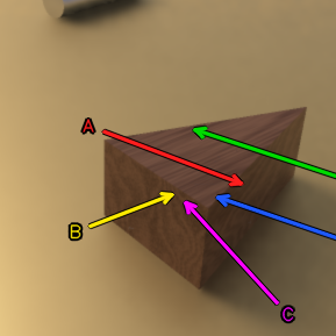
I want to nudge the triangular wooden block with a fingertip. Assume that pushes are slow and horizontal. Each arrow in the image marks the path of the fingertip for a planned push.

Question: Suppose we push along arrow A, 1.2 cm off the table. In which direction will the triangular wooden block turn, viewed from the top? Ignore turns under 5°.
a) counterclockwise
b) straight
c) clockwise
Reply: c
